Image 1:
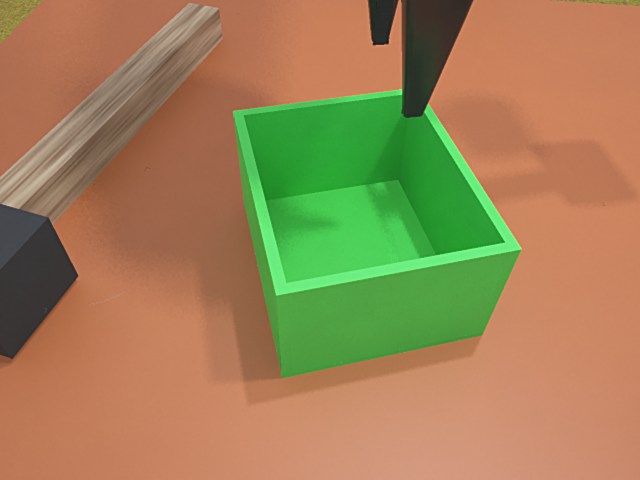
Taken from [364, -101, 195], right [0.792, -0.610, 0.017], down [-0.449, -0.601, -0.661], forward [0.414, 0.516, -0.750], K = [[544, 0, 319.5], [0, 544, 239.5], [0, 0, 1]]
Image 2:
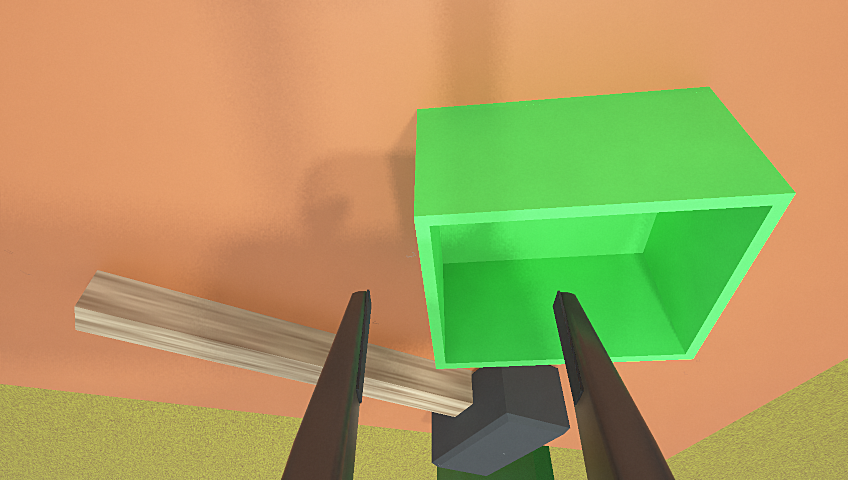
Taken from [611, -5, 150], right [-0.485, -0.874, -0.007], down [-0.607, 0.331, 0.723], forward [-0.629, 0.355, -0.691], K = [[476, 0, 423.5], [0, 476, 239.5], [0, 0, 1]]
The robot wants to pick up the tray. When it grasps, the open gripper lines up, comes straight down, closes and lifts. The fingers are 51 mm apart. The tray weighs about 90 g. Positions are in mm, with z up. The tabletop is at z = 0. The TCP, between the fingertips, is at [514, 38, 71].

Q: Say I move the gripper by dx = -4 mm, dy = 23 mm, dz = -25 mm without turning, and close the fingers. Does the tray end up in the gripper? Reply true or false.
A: true
